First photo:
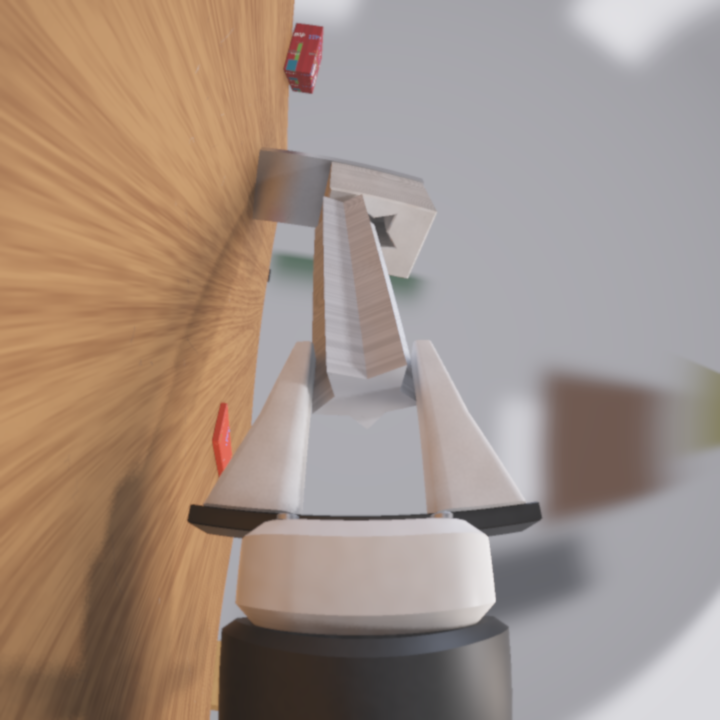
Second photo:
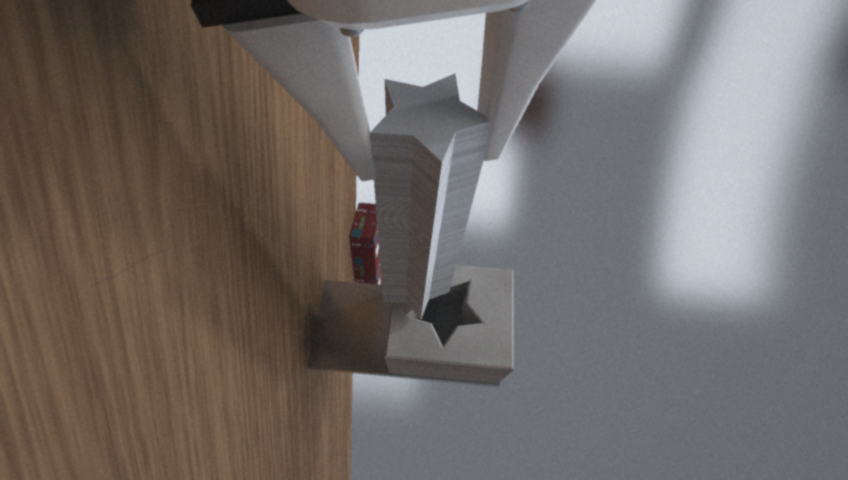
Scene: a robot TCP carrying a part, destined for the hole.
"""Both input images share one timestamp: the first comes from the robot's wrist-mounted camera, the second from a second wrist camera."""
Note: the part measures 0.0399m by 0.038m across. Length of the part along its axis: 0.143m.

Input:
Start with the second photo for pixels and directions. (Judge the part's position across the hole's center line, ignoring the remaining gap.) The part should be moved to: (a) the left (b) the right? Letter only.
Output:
b

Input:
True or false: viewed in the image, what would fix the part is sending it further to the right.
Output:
True

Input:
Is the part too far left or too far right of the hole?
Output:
left

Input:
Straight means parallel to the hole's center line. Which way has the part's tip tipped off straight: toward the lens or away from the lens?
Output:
Toward the lens, by 3°.

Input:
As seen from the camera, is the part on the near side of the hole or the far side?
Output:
far

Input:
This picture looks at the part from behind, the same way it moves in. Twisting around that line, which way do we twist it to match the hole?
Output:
Clockwise.

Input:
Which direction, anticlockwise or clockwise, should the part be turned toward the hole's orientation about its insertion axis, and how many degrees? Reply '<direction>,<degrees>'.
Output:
clockwise,15

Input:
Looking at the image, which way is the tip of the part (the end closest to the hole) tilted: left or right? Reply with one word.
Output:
left

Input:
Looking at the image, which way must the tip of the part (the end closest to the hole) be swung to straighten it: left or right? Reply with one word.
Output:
right

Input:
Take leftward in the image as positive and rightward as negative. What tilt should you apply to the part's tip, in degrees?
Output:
-2°
